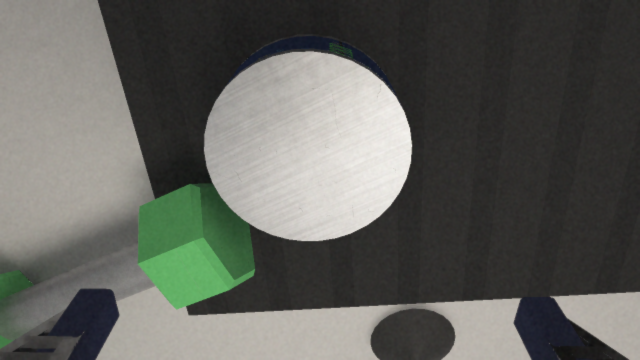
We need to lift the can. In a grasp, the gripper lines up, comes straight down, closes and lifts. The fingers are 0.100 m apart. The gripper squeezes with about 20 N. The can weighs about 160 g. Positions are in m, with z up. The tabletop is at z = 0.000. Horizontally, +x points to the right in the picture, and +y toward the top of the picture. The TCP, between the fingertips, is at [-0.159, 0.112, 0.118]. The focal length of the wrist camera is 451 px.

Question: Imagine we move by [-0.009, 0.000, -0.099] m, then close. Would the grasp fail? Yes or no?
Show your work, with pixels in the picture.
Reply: Open fingertips: [187, 144] and [412, 148]
Their height above the table: 0.019 m
Way in: clear.
The fingers overlap it by 0.016 m from their tips.
Width at the pads: 0.084 m
Once gripped, the pads press on it head-on.
Weight: about 160 g
Center of mass: [309, 139], 0.003 m horizontally from the middle of where it's gripped
The pads can hold that.
Answer: No

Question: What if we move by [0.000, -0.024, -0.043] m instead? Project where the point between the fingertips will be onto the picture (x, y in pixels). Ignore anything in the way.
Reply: [318, 271]

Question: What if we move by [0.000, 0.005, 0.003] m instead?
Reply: [316, 299]
